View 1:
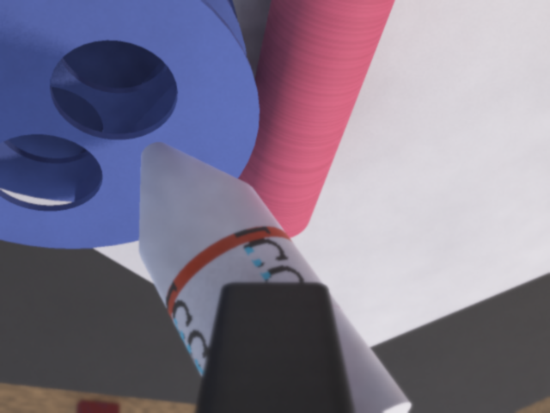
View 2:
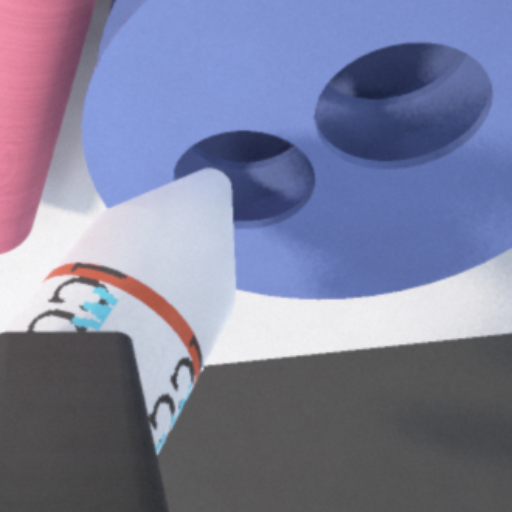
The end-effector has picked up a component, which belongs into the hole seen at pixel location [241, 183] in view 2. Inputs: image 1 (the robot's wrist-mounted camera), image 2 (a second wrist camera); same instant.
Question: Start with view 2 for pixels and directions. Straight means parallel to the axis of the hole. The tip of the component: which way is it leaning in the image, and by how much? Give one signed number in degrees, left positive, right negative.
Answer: -19°
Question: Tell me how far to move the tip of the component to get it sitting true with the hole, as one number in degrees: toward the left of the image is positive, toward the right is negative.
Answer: 19°
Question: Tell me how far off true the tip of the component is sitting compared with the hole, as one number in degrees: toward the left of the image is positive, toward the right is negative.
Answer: -19°
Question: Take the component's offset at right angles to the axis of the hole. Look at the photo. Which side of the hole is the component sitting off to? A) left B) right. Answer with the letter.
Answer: A
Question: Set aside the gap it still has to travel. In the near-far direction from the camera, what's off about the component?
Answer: It's too near the camera.
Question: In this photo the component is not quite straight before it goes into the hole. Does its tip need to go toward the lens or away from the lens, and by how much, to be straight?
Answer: Toward the lens, 5°
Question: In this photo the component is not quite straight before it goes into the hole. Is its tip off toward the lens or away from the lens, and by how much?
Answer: Away from the lens, 5°
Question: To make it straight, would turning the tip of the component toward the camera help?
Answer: Yes
